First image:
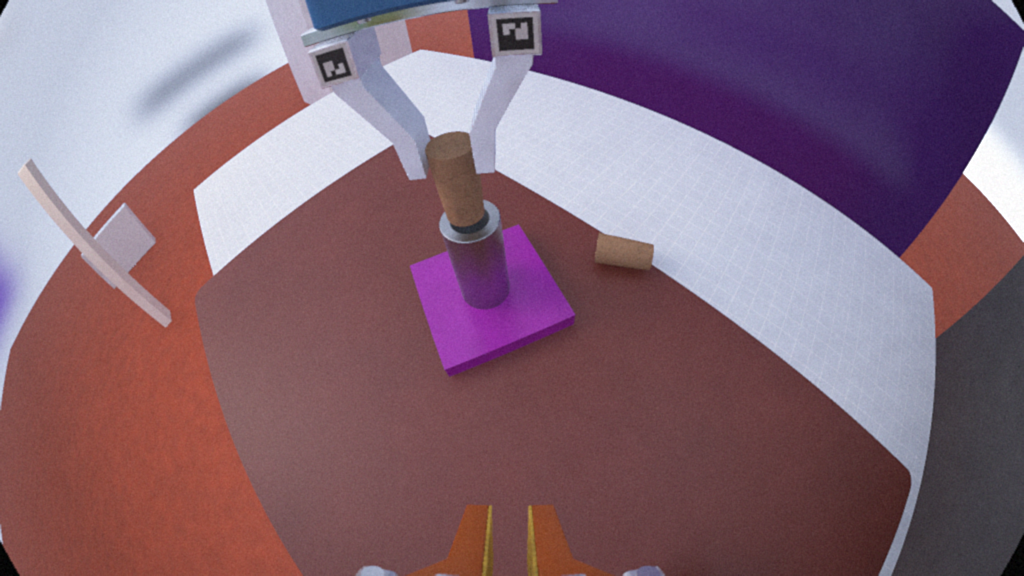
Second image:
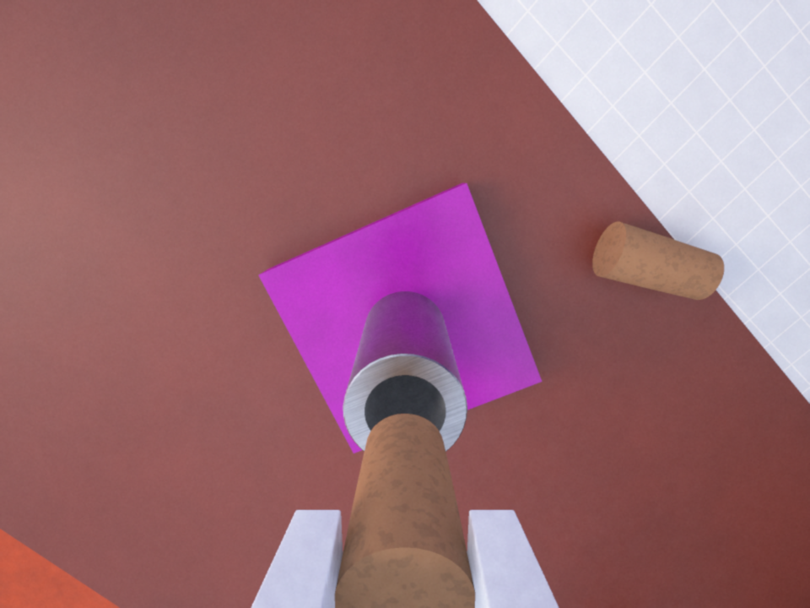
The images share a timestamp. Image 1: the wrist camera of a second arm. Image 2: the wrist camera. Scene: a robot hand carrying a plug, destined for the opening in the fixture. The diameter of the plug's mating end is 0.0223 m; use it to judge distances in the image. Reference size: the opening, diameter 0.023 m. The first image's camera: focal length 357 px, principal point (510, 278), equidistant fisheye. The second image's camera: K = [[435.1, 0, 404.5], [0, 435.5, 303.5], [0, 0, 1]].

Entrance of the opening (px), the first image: (469, 219)
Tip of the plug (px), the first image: (465, 212)
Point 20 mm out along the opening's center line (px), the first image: (463, 192)
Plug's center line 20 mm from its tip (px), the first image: (458, 184)
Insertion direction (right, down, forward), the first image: [0.08, 0.58, 0.81]
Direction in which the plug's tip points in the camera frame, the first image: [0.08, 0.58, 0.81]
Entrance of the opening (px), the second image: (405, 412)
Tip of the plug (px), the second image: (405, 448)
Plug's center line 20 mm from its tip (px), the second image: (405, 502)
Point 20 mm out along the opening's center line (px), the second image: (405, 455)
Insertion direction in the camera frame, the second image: [0.00, -0.27, 0.96]
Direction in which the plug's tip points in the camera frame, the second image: [0.00, -0.27, 0.96]
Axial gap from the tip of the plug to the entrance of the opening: 10 mm
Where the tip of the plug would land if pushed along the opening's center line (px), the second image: (405, 428)
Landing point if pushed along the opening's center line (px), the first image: (468, 225)

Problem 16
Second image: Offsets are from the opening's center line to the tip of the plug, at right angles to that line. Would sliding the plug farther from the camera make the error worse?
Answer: Yes

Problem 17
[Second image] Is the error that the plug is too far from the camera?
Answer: Yes
